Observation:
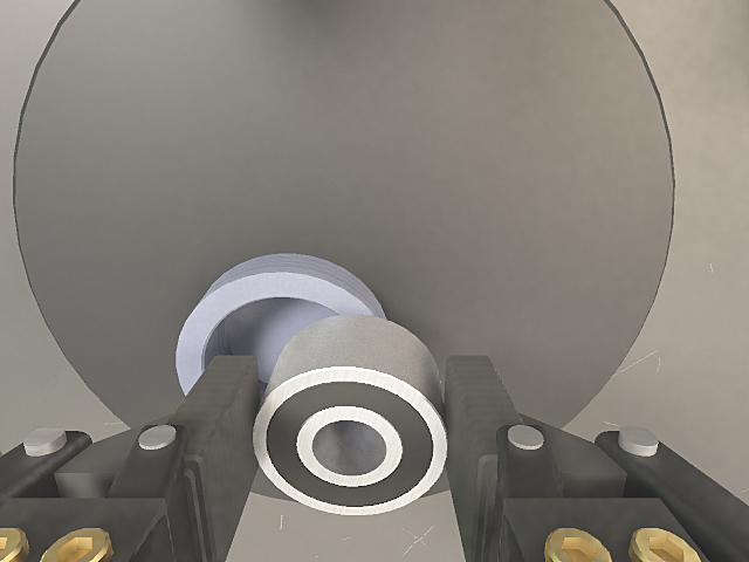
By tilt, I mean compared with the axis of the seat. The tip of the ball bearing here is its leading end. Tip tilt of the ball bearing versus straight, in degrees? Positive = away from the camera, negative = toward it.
-3°
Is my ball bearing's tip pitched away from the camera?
No.
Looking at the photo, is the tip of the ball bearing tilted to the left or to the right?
To the right.
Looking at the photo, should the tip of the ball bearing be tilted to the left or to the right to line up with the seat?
To the left.
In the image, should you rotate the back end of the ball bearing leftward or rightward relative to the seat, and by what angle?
Rightward, 5°
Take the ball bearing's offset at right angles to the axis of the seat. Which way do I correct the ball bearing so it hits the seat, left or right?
left
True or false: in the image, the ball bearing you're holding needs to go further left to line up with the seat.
True
